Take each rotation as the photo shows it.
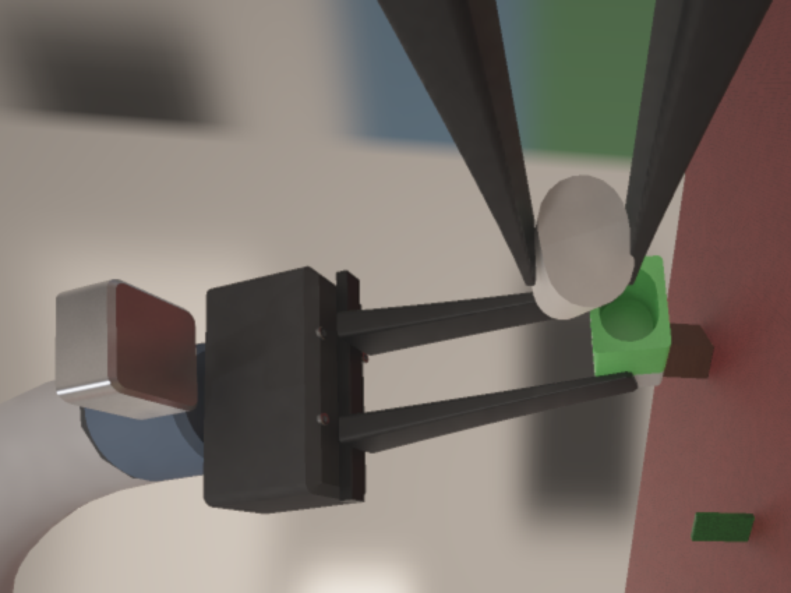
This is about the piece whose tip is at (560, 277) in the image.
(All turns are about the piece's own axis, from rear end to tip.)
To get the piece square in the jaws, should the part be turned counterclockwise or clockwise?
clockwise
